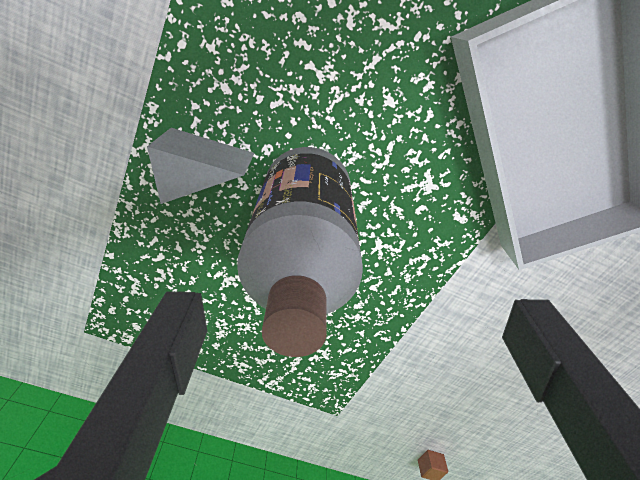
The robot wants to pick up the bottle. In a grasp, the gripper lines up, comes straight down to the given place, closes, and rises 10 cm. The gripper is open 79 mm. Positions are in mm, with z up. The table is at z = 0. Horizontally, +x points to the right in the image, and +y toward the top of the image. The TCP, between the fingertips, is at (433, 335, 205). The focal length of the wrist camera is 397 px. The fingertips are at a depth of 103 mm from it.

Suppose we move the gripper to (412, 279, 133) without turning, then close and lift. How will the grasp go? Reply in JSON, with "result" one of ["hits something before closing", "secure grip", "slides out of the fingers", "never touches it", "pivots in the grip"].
{"result": "secure grip"}

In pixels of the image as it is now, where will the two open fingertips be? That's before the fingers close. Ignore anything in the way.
(218, 301) and (378, 304)
